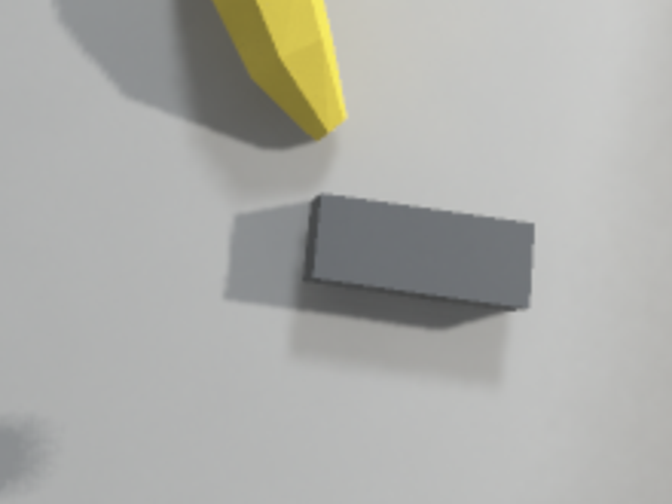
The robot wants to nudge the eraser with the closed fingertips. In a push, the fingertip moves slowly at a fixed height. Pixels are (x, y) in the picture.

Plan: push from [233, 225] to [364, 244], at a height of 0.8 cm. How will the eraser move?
It slides along with almost no turn.
